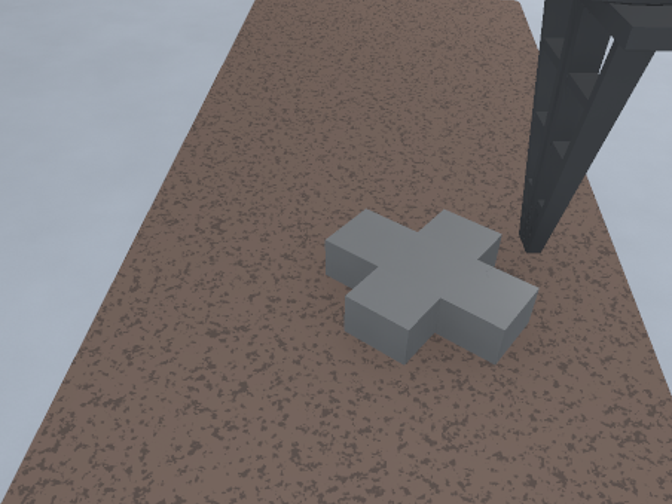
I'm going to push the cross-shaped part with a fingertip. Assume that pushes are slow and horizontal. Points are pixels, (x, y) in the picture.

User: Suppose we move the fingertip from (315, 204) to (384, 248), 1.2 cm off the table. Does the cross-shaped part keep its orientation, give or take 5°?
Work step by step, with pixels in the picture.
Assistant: In the picture, it goes mostly right.
The center of mass is at (425, 280). Projected to the push's height, it's at (426, 276).
The push's line passes through the center of mass.
Pushing right, through the center of mass, slides it with almost no turn.
Answer: Yes
